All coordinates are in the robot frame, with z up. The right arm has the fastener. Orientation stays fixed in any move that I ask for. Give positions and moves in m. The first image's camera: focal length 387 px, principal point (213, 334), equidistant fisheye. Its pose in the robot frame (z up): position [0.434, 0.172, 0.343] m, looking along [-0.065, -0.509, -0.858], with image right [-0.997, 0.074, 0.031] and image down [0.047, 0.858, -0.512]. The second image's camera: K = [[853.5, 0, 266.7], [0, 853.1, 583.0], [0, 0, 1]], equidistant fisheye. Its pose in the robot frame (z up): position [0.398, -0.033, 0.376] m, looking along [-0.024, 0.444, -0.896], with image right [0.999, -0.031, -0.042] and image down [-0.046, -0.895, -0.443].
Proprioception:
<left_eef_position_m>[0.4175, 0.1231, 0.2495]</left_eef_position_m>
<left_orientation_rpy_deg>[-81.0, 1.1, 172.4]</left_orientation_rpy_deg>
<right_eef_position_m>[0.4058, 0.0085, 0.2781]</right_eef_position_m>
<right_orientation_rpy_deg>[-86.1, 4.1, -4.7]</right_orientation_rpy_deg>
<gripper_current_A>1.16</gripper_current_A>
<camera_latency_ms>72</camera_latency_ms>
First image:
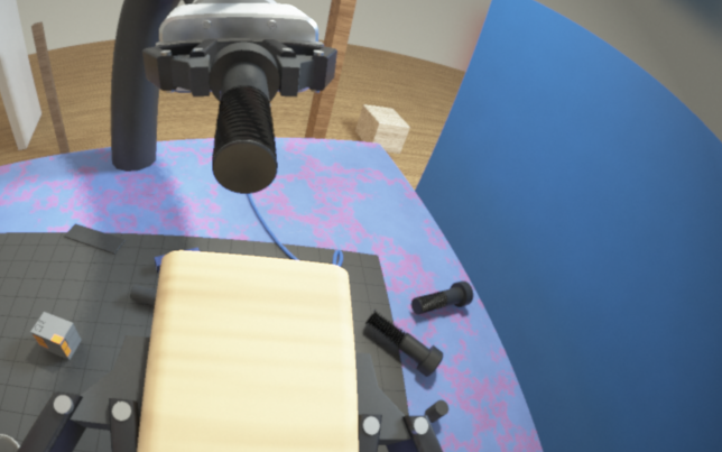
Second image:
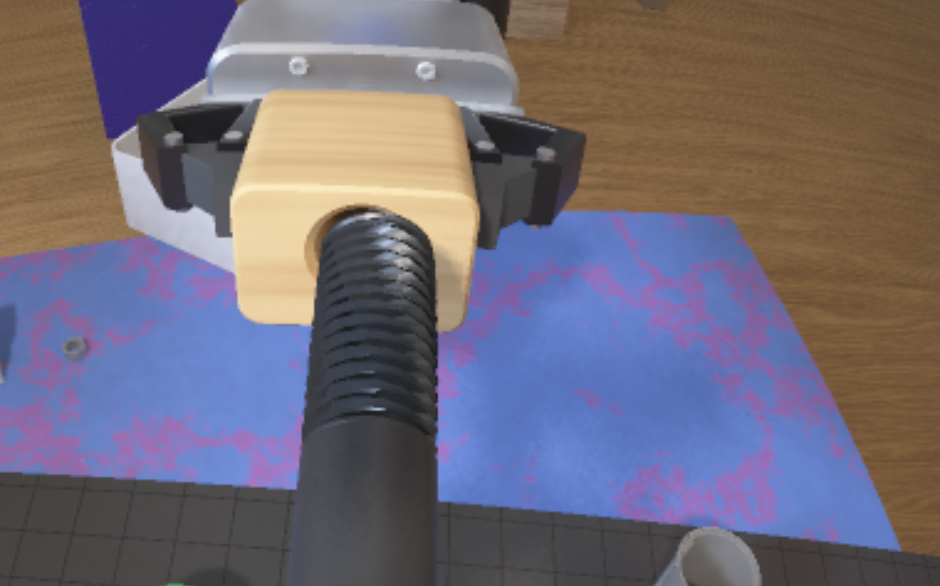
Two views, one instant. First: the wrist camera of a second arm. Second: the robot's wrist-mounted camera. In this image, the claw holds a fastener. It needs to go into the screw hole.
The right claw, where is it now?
[0.4058, 0.0085, 0.2781]

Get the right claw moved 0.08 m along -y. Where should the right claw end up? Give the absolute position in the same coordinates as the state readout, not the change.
[0.4058, -0.0715, 0.2781]
